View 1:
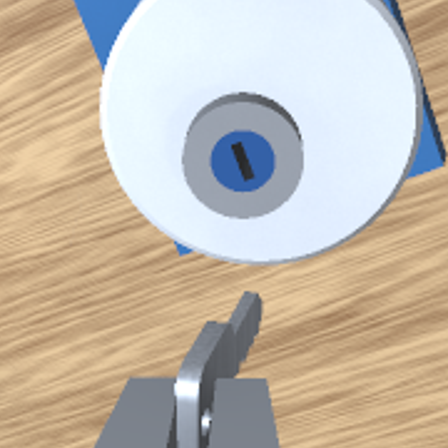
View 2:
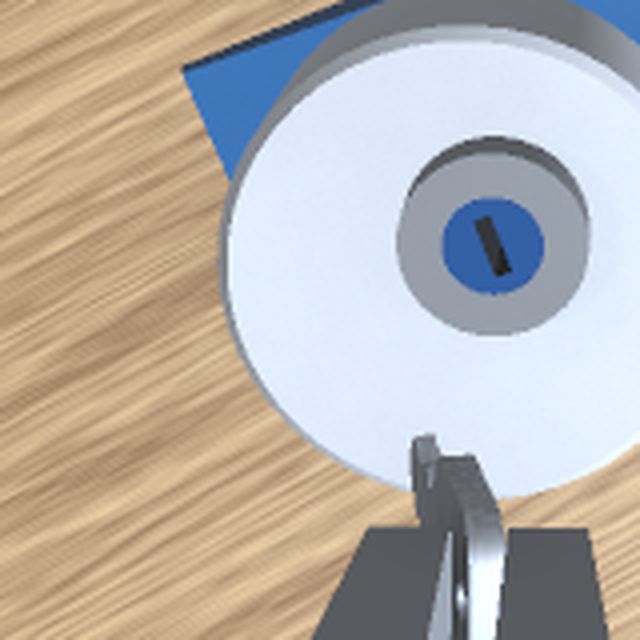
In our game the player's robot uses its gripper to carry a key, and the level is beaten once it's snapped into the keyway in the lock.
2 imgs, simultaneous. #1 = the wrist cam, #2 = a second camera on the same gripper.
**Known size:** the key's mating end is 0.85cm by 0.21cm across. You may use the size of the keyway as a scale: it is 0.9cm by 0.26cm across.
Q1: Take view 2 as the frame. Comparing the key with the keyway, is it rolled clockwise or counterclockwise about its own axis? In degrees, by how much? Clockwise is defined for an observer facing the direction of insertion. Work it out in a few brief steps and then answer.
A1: Across its tip, its midline runs from (410, 461) to (430, 460)
Matched to the keyway, that would run from (411, 465) to (430, 456)
So it's rolled about 21° clockwise
Final answer: Clockwise, 21°

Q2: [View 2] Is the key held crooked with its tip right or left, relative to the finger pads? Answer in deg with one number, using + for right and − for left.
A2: -14

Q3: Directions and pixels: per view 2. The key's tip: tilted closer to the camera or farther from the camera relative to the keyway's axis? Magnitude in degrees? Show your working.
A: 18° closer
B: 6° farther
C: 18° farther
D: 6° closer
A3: Tip at (420, 460)
30 mm back along its center line: (472, 585)
If it were straight, that would be at (390, 611)
The difference has a component of 33.6 px closer to the camera
At about 10.21 px/mm, that's 33.6 / 10.21 = 3.3 mm
Its back end leans asin(3.3 / 30) = 6° that way, so its tip points farther from the camera
Final answer: B

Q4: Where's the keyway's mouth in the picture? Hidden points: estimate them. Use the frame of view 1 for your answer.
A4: (242, 161)

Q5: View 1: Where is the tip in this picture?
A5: (255, 306)

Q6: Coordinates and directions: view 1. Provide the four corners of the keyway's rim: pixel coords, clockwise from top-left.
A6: (230, 145), (241, 141), (255, 177), (244, 181)

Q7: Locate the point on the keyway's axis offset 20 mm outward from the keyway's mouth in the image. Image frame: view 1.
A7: (240, 189)

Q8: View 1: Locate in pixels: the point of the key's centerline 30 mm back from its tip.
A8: (202, 406)

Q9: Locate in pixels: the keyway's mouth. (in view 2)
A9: (492, 246)

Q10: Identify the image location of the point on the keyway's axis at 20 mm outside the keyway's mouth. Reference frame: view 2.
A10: (485, 296)

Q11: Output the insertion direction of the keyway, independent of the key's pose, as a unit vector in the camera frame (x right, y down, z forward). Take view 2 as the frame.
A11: [0.00, -0.32, 0.95]

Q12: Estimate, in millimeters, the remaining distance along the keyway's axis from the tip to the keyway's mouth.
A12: 74.1 mm

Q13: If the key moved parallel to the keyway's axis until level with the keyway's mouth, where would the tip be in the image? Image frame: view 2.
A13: (466, 231)

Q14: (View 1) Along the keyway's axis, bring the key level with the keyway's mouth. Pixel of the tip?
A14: (259, 171)

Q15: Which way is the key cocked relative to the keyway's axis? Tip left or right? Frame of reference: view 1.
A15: Right

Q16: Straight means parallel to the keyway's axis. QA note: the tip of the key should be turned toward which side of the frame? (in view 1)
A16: Left
